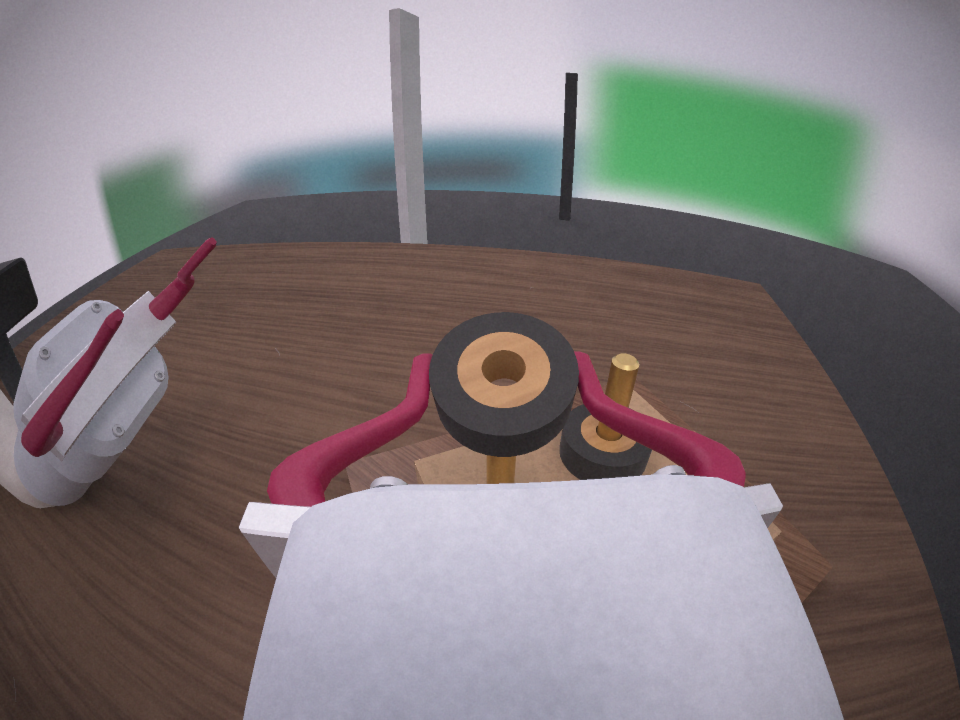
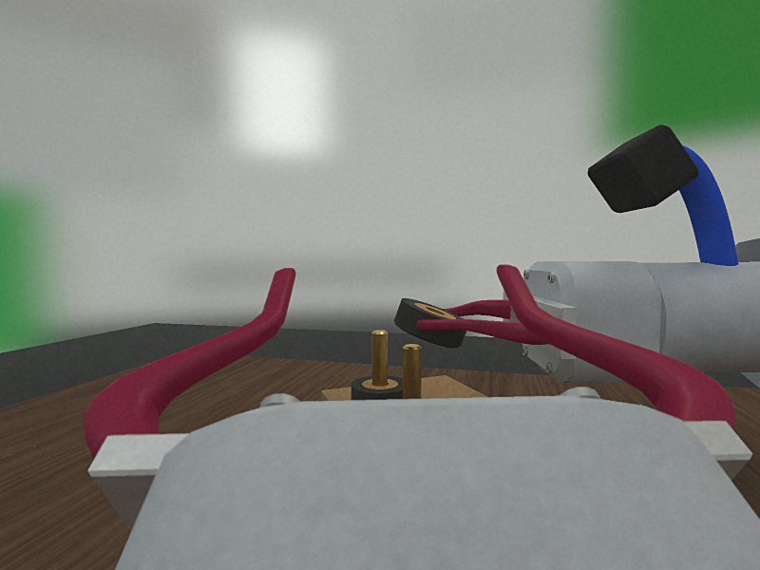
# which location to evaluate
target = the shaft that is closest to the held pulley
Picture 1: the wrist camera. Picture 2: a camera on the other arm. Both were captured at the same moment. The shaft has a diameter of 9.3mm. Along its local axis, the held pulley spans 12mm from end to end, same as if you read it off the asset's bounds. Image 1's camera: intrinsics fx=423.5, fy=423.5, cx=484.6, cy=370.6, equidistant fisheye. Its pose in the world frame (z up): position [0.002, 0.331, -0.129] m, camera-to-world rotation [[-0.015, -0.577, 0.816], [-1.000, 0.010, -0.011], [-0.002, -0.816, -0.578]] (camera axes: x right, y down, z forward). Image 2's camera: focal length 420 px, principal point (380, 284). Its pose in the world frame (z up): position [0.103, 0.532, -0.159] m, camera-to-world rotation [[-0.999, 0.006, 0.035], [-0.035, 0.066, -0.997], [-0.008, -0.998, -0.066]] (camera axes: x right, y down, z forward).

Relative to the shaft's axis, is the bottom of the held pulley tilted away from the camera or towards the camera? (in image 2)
Away
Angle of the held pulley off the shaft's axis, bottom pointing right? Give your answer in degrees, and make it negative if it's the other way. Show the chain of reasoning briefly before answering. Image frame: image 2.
Bottom at (426, 333)
10 mm back along its center line: (433, 315)
If it were straight, that would be at (426, 313)
The difference has a component of 6.9 px right
At about 2.04 px/mm, that's 6.9 / 2.04 = 3.4 mm
Its rear end leans asin(3.4 / 10) = 20° that way, so its bottom points left
So: -20
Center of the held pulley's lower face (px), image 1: (504, 395)
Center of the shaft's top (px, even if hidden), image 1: (503, 395)
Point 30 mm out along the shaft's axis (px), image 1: (506, 297)
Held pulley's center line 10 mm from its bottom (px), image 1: (503, 373)
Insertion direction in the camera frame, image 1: [0.00, 0.82, 0.58]
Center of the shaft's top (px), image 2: (411, 345)
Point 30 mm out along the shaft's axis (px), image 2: (411, 285)
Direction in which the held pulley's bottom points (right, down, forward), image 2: [-0.33, 0.94, 0.12]
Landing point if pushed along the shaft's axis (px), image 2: (426, 345)
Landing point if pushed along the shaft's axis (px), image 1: (503, 412)
